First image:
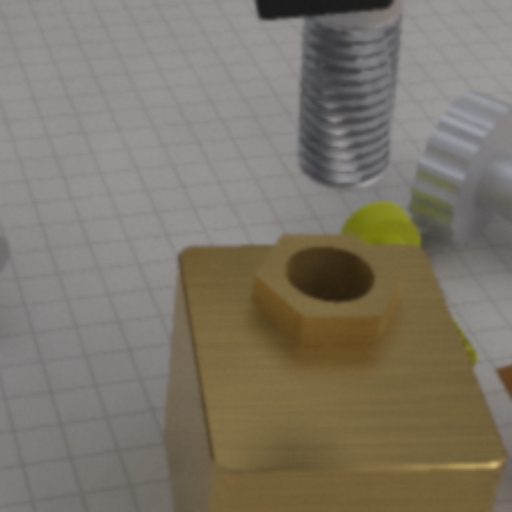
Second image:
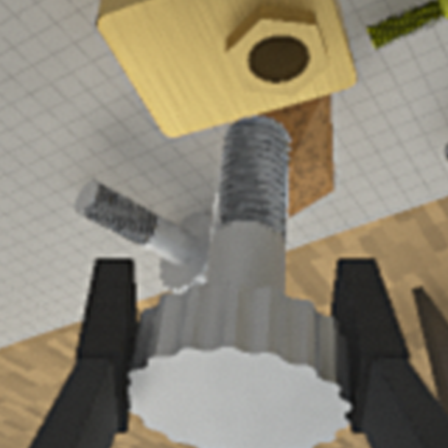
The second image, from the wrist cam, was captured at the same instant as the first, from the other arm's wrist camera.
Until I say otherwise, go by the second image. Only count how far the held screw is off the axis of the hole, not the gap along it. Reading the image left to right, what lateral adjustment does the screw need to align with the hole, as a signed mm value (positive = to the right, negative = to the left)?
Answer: +9 mm
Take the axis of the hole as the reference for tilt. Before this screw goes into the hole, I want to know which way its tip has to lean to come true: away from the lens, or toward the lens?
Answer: Toward the lens
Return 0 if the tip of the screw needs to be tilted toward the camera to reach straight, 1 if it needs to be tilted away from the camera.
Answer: 0
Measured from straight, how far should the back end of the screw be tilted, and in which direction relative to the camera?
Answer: 4°, away from the camera
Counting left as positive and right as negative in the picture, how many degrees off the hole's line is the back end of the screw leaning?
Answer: 6°
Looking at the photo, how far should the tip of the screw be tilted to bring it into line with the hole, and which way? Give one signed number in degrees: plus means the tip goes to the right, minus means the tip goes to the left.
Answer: -6°
